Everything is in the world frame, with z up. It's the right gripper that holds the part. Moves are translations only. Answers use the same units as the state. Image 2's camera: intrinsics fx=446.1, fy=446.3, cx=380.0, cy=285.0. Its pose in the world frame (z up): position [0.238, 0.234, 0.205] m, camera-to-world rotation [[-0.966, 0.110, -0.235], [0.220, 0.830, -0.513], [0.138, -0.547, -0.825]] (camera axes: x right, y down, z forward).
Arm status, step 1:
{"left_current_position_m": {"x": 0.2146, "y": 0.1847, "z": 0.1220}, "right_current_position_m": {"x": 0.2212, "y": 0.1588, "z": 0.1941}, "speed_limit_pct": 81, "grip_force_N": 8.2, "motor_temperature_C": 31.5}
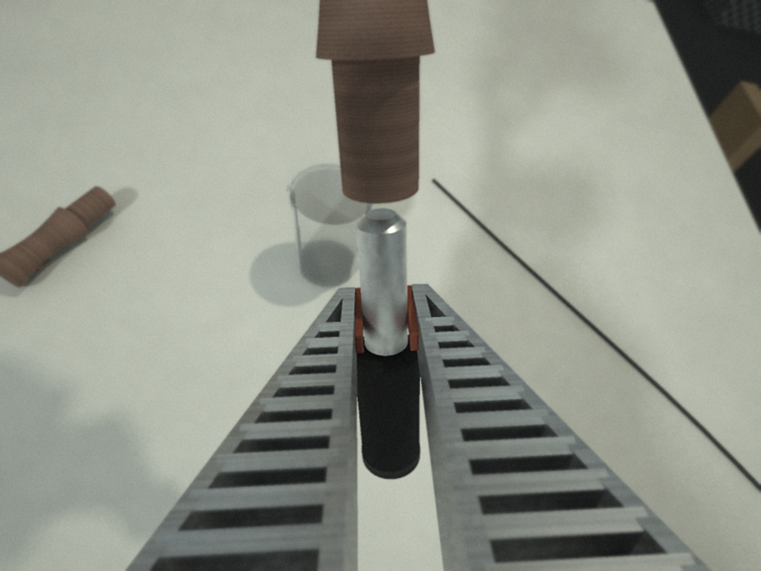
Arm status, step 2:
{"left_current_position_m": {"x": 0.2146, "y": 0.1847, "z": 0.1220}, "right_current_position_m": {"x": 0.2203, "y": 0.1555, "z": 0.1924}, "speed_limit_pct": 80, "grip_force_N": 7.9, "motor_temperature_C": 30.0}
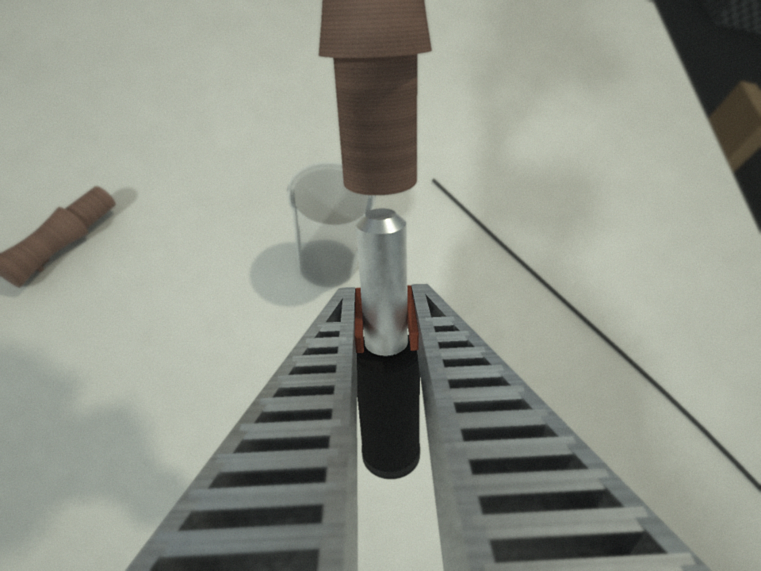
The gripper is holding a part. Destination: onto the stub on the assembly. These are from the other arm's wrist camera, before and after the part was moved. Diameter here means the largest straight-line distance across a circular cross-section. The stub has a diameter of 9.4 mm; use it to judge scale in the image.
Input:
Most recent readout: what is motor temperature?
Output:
30.0 C
